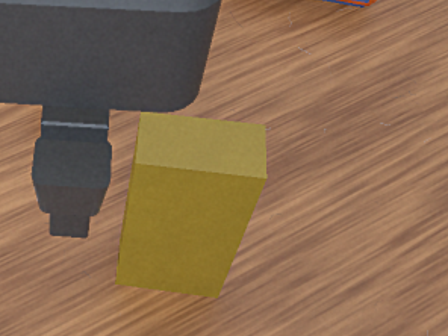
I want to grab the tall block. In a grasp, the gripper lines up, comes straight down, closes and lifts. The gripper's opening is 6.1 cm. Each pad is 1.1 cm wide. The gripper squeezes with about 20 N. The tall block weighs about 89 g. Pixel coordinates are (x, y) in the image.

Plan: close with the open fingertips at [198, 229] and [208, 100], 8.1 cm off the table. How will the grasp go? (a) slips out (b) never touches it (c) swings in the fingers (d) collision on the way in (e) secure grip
e
